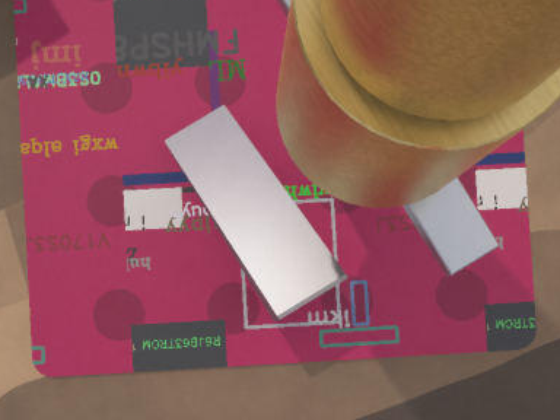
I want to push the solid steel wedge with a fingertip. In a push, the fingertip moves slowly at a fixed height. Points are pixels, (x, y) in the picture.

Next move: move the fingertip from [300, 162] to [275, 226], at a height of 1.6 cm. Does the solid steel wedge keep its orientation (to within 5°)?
Yes.
